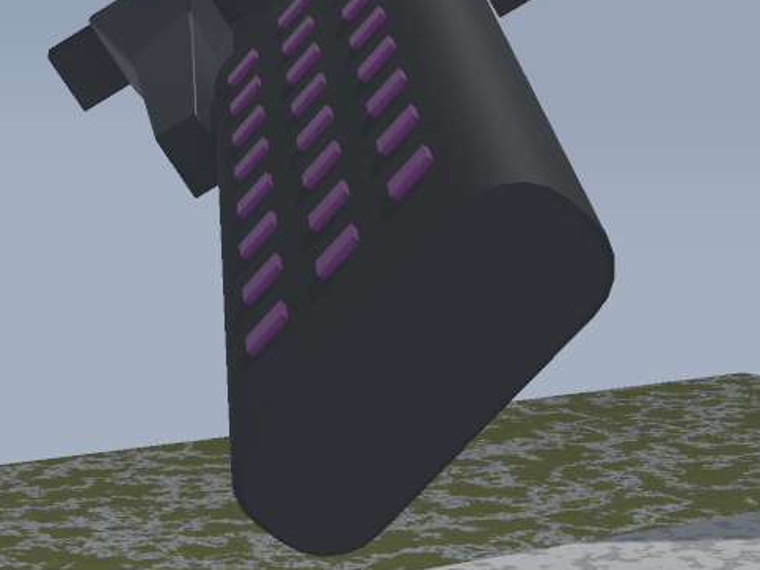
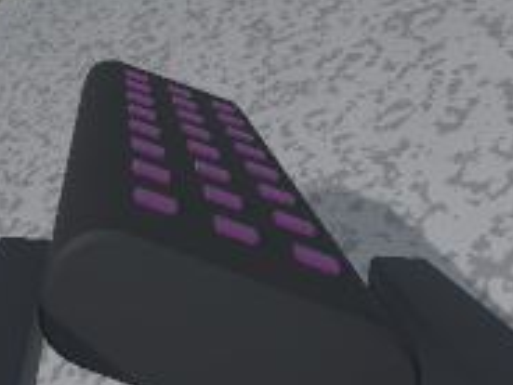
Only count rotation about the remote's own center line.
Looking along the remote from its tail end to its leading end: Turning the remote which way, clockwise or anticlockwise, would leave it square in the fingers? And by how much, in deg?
anticlockwise, 18°
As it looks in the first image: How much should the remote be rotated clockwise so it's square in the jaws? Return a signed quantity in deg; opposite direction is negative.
18
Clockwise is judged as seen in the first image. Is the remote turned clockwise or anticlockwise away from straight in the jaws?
anticlockwise
